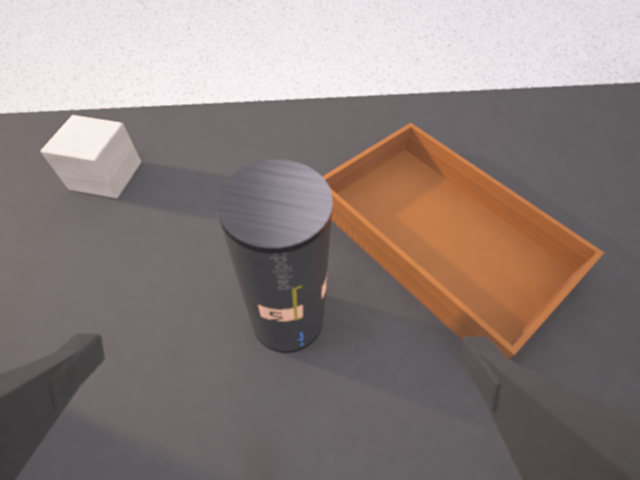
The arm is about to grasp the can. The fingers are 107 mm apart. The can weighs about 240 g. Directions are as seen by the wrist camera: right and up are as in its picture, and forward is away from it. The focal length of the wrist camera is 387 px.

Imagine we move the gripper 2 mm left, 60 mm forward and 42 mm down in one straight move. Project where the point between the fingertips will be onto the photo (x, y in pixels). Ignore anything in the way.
(292, 403)

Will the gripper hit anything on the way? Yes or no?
No

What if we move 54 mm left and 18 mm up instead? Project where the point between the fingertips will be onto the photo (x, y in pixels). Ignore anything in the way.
(103, 289)

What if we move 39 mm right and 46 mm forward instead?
(387, 317)

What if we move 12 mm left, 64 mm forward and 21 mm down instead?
(271, 355)
